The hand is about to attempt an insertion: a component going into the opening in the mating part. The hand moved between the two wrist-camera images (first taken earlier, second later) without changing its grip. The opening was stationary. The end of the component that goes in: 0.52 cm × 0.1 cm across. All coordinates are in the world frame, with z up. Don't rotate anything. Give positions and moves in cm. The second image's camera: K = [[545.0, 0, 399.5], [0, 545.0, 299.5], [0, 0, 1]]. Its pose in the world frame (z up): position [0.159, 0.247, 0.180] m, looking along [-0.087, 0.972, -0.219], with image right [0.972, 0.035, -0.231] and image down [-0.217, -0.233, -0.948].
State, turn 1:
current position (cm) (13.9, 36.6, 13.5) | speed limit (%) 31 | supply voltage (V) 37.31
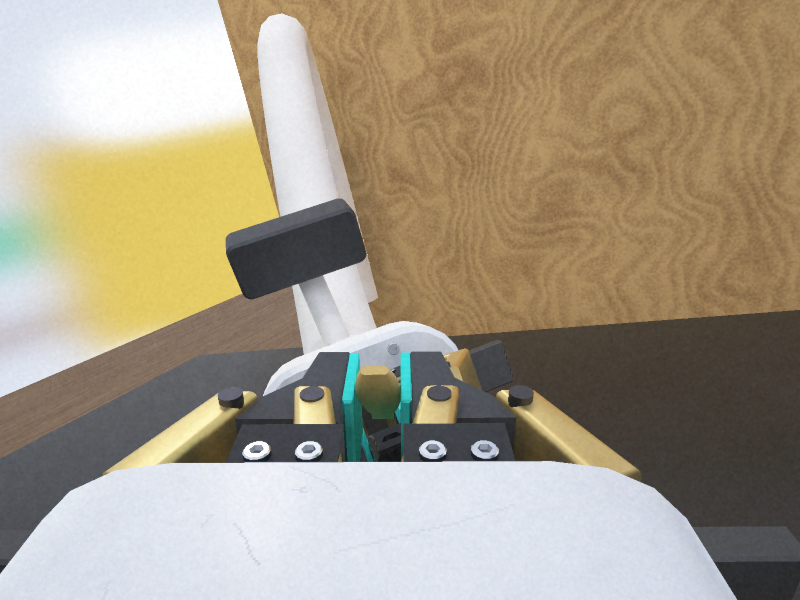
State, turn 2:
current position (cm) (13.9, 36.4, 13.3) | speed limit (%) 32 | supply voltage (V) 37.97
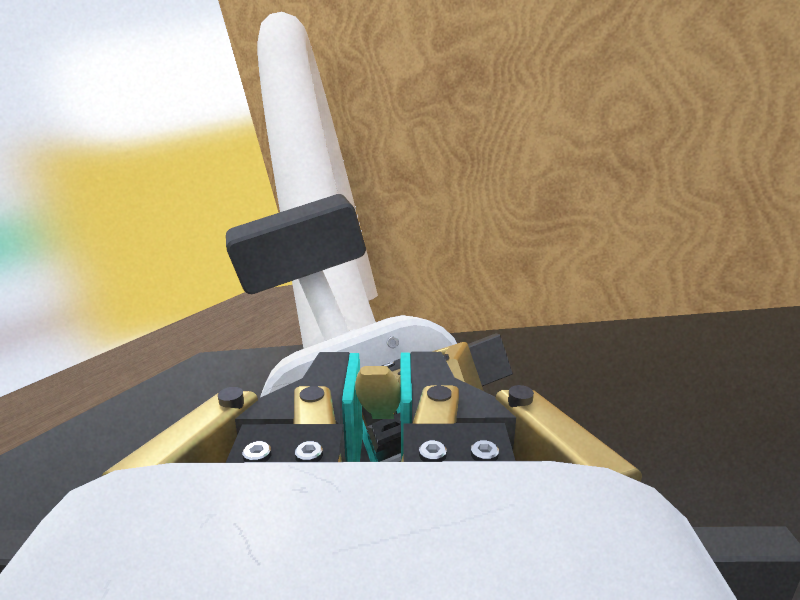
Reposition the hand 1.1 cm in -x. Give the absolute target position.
(12.8, 36.4, 13.3)
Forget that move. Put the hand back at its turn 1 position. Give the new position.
(13.9, 36.6, 13.5)
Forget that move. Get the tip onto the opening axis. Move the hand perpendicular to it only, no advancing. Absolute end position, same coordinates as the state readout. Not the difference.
(14.1, 36.6, 13.6)
